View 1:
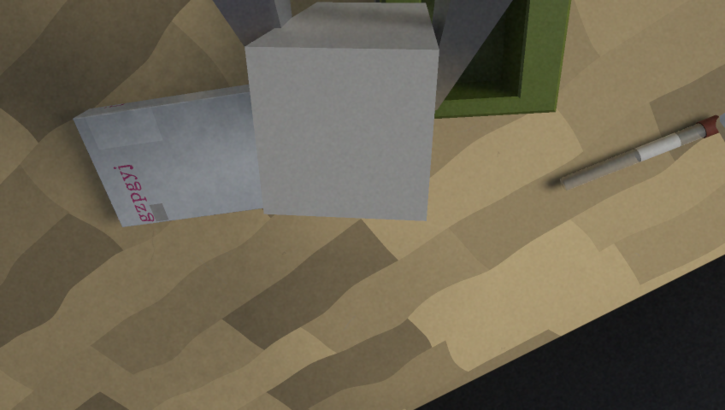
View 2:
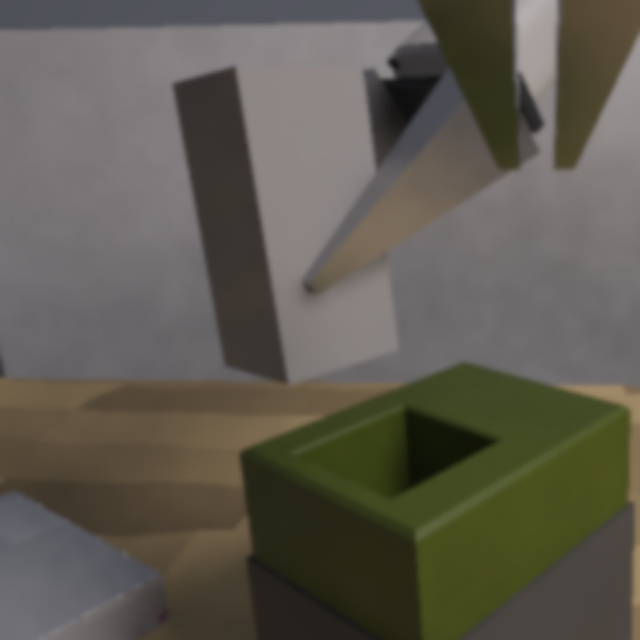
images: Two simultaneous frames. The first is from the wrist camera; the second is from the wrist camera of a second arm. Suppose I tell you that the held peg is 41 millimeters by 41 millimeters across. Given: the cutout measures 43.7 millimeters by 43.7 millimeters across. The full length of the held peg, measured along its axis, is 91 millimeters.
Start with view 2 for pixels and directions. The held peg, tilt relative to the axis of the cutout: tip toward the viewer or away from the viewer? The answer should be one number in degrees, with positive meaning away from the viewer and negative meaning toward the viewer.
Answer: -4
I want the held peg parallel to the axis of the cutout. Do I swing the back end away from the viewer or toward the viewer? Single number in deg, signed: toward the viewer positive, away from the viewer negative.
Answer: 4
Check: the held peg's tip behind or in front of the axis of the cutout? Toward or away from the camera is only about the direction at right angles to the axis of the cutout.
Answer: Behind
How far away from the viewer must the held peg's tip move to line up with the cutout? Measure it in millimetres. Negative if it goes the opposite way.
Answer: -36.8
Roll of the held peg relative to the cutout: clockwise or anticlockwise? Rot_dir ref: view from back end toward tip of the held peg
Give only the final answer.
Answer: Clockwise
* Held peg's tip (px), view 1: [370, 58]
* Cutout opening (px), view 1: [472, 49]
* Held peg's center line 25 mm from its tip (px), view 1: [365, 73]
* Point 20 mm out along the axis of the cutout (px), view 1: [482, 59]
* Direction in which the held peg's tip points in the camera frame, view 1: [0.09, -0.48, 0.87]
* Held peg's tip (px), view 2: [312, 358]
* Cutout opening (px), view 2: [398, 445]
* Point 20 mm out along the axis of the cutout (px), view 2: [394, 383]
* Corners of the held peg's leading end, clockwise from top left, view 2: [224, 366], [330, 336], [399, 349], [289, 385]
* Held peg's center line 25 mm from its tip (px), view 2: [300, 284]
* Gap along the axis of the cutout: 18.2 mm
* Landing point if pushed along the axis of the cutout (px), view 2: [317, 408]
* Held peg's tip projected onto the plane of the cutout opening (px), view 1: [369, 49]
